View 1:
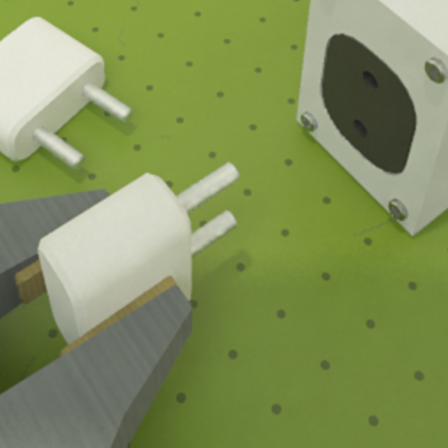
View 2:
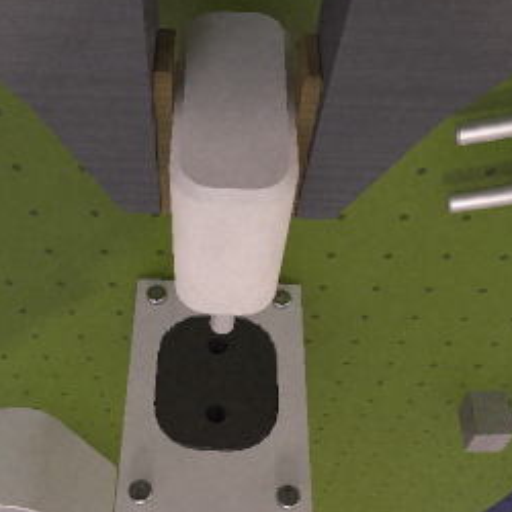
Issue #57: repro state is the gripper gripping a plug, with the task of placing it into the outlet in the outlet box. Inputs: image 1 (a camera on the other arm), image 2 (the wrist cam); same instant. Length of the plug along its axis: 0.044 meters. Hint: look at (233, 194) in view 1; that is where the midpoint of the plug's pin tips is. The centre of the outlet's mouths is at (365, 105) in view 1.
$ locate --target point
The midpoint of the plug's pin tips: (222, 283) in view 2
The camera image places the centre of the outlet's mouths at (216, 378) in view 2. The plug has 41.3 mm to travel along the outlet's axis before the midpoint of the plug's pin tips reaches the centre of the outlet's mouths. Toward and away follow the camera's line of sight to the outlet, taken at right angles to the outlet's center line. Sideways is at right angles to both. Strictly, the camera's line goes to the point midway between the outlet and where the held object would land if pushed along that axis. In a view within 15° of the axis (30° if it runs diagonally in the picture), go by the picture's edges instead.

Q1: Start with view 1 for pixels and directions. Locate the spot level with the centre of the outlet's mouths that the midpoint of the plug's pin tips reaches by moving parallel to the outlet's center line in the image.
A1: (365, 105)
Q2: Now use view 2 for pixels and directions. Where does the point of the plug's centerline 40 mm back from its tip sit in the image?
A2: (233, 113)
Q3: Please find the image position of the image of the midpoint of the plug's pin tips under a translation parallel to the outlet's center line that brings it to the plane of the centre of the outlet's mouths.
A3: (216, 378)
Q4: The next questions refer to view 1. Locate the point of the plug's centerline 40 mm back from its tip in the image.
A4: (77, 300)
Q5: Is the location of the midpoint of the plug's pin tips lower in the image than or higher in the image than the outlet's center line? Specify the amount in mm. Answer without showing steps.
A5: 0 mm
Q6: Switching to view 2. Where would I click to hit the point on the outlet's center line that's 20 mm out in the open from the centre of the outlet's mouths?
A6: (219, 338)
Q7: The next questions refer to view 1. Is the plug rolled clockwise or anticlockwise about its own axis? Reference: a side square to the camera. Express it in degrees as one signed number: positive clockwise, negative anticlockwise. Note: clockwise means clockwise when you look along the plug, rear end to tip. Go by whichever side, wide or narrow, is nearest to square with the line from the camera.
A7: -25
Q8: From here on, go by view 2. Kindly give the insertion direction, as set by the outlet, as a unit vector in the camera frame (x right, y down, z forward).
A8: [-0.02, 0.48, 0.88]
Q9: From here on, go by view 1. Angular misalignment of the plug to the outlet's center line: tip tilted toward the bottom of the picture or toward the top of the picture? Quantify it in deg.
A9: 0°
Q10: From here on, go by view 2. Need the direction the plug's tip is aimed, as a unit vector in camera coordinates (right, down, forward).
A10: [-0.01, 0.48, 0.88]
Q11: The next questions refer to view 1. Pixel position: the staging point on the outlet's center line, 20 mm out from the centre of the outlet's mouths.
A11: (304, 146)
